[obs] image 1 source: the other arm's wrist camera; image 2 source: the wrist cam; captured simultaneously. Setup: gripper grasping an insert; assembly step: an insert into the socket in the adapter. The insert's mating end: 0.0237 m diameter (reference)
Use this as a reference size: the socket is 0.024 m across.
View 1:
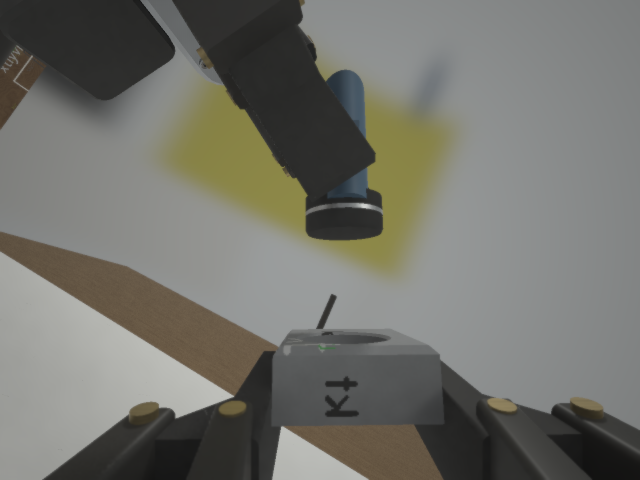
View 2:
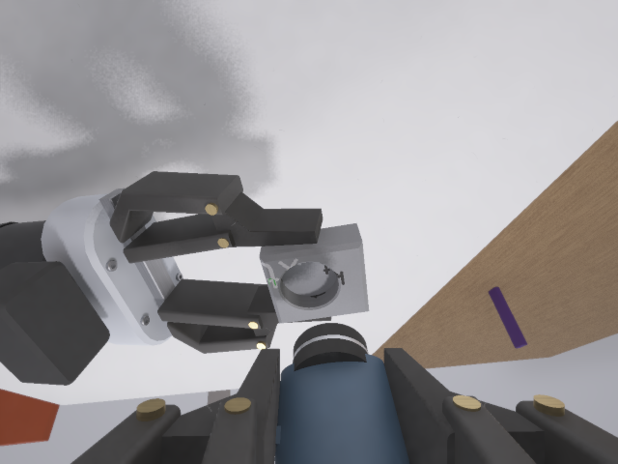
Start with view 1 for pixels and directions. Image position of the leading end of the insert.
(344, 234)
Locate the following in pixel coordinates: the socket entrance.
(343, 337)
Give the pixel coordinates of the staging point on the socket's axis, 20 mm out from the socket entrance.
(342, 263)
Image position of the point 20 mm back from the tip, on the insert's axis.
(342, 172)
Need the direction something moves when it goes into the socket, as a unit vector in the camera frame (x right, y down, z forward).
[0.00, 0.99, -0.17]
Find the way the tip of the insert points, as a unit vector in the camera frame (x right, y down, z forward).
[0.01, 0.99, -0.17]
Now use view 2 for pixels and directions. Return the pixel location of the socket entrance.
(309, 287)
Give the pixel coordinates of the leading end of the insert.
(329, 347)
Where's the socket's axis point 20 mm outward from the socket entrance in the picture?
(310, 324)
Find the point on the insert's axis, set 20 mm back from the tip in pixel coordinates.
(335, 409)
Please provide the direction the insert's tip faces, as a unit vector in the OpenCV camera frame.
[-0.02, -0.50, 0.87]
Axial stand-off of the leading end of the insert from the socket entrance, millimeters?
29.6 mm
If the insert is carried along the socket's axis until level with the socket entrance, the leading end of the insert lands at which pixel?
(323, 287)
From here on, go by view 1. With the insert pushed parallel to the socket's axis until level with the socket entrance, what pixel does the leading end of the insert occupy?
(345, 334)
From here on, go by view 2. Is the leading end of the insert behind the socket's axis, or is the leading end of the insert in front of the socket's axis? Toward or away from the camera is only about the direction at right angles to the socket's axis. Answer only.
behind
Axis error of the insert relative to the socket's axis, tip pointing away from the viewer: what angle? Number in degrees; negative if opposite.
0
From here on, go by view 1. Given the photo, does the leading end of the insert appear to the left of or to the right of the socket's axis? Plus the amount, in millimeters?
0.7 mm right
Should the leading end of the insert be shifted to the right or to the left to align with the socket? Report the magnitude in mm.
0.7 mm left
